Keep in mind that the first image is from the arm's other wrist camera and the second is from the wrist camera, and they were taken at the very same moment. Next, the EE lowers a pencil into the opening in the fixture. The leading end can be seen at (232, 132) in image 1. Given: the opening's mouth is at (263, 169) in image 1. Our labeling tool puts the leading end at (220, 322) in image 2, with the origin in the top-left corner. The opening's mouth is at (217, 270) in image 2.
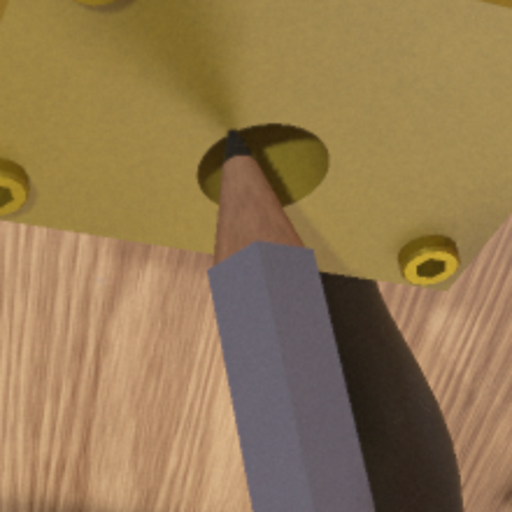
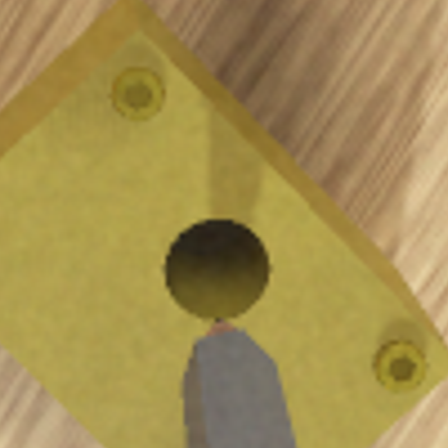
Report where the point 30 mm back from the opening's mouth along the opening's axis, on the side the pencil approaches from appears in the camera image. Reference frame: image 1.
(312, 430)

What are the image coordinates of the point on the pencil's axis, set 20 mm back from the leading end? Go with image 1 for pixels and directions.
(268, 301)

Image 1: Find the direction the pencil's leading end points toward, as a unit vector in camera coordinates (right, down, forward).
[-0.16, -0.81, 0.56]

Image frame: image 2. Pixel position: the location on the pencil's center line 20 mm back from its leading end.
(230, 380)

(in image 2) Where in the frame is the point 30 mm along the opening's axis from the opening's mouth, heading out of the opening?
(239, 352)

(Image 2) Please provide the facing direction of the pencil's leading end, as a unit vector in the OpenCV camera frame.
[0.00, -0.18, 0.98]

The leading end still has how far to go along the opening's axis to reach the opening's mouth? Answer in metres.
0.000 m

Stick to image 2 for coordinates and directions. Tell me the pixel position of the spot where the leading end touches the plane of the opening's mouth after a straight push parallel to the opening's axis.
(220, 322)

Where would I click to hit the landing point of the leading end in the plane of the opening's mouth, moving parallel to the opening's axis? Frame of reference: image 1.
(232, 131)

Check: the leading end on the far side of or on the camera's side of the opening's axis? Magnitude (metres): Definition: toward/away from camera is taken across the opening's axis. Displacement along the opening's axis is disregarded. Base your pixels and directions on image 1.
0.006 m to the camera's side

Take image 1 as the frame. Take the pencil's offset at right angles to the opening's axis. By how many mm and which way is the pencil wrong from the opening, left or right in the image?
2 mm left

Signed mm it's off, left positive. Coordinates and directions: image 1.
2 mm

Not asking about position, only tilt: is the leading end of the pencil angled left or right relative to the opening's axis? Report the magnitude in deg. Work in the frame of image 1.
1.4° left

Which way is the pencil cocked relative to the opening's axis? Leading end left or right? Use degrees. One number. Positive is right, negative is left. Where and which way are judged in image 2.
+1.6
